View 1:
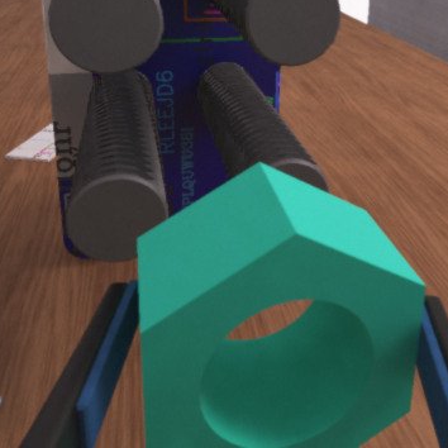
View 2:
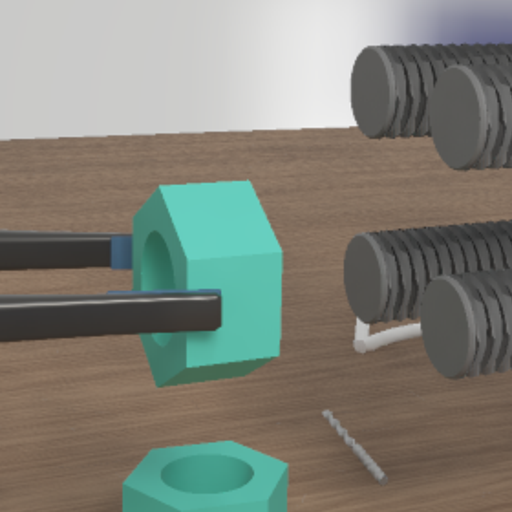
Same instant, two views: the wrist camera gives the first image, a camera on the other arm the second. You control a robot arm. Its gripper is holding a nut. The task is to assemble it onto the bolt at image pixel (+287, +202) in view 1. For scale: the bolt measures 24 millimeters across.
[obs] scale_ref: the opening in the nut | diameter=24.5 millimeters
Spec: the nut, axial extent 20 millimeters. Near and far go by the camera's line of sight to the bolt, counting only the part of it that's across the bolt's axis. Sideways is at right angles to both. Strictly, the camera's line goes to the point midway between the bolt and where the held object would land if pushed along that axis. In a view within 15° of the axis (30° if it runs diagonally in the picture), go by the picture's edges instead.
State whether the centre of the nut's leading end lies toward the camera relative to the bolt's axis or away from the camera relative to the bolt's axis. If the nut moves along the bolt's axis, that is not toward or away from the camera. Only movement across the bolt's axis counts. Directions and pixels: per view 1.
toward

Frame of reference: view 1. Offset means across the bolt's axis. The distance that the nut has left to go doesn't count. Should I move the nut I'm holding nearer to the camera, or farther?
I should move it farther.

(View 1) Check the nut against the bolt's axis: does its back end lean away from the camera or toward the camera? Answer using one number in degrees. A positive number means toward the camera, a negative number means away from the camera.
0.0

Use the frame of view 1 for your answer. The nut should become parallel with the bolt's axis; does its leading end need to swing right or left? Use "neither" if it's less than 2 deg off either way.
neither

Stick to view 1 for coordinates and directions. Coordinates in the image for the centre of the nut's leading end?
(256, 279)

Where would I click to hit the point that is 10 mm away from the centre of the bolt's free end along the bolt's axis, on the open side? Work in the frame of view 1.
(299, 223)

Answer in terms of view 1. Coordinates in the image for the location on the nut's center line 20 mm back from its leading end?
(289, 374)

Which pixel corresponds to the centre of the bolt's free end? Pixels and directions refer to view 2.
(443, 327)

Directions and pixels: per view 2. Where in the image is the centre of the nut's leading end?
(247, 279)

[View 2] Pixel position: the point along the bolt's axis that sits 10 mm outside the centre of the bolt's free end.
(404, 332)

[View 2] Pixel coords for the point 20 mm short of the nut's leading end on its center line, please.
(159, 288)

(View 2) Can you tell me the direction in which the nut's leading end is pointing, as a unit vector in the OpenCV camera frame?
[0.89, -0.04, 0.45]

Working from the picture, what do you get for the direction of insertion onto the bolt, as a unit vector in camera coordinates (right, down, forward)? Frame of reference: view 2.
[0.89, -0.04, 0.45]

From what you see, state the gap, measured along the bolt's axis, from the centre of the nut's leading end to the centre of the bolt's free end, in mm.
39.9 mm

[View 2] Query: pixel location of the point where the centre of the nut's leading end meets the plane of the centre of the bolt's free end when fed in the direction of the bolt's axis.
(408, 263)

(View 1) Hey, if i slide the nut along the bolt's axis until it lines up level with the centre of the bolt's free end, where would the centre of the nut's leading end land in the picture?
(218, 173)
